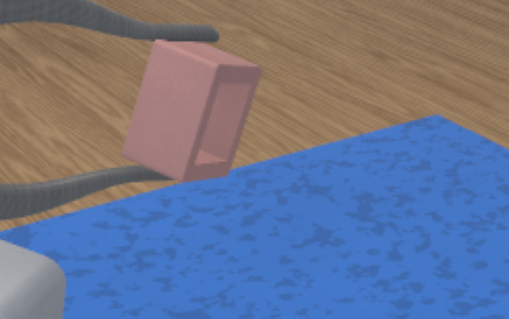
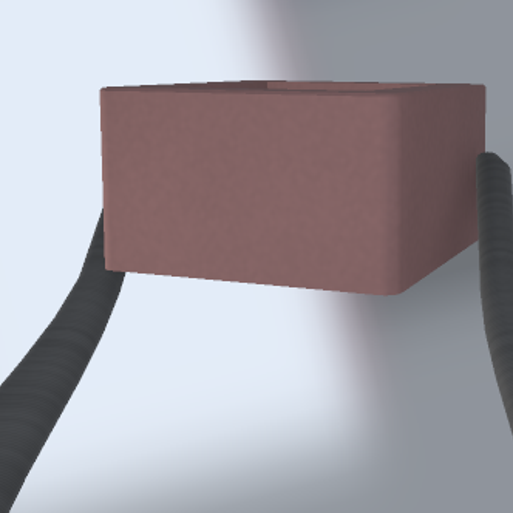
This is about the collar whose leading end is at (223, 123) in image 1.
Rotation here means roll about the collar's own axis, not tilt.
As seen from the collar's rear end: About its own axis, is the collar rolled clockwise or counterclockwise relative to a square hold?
counterclockwise
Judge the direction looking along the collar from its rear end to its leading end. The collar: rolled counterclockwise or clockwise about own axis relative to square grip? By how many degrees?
counterclockwise, 18°
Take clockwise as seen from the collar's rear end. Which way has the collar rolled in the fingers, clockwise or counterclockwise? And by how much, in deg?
counterclockwise, 18°
